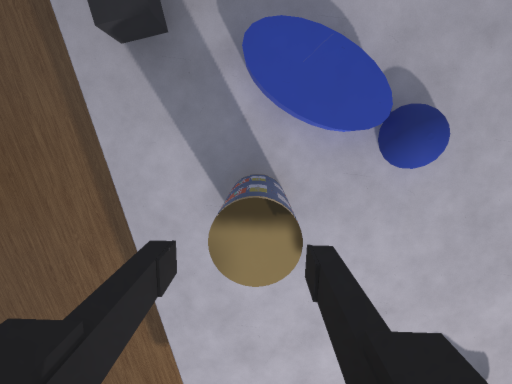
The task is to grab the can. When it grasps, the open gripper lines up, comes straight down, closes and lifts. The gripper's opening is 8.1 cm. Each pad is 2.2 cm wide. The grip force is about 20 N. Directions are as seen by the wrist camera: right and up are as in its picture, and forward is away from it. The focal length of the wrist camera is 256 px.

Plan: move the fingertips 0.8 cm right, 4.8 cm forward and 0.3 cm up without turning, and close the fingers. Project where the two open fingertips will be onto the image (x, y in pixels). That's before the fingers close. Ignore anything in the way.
(204, 238) and (303, 241)

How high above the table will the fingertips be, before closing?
9.2 cm

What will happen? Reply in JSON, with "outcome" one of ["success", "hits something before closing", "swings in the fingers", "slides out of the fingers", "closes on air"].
{"outcome": "success"}
